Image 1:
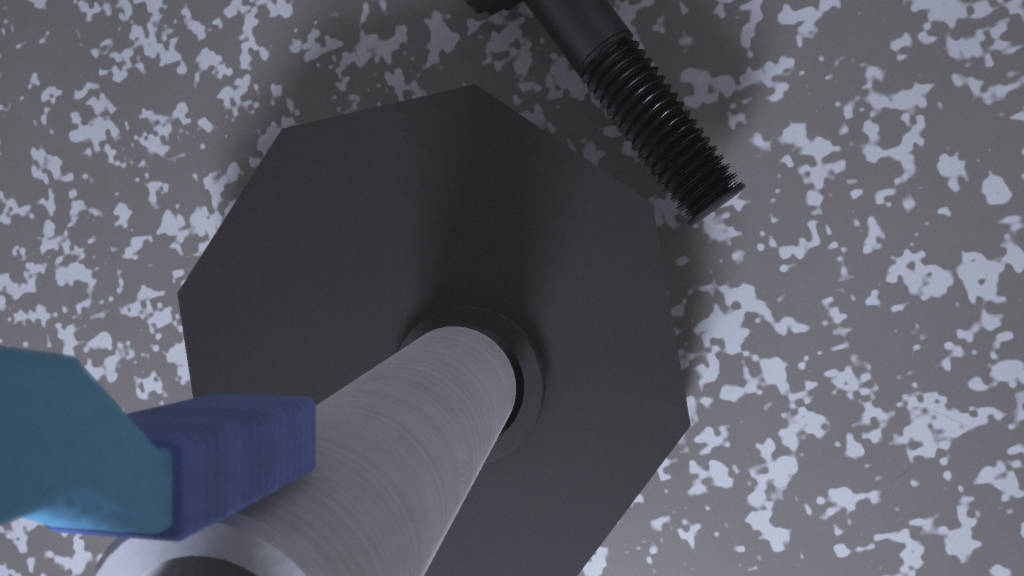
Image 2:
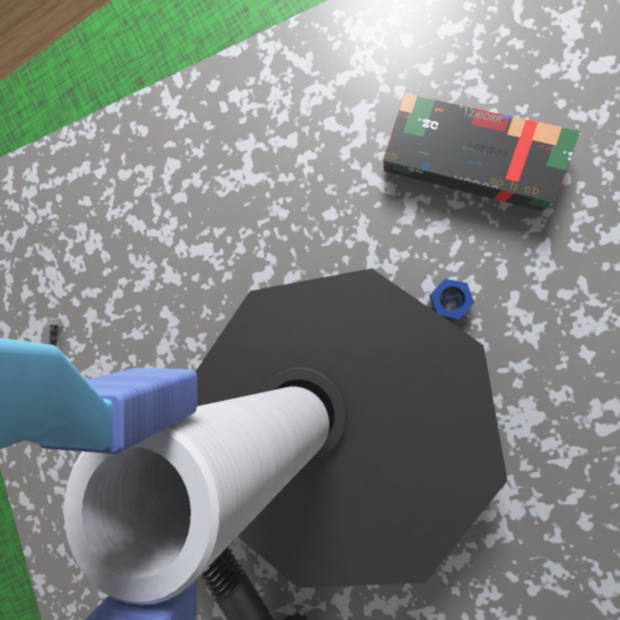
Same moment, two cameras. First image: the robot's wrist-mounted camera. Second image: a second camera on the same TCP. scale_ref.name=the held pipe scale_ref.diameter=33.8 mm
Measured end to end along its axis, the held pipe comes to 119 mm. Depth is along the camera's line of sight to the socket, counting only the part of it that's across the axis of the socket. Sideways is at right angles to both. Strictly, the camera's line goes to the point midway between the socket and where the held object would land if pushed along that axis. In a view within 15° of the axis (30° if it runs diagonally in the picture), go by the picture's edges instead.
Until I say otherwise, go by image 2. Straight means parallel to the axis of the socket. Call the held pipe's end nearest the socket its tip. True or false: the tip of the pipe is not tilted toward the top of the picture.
True

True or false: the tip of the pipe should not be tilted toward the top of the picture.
False

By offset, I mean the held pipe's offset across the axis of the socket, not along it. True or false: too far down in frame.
True

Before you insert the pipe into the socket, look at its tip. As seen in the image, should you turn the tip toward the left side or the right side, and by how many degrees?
The left side, 2 degrees

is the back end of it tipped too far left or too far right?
left

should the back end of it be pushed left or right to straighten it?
right
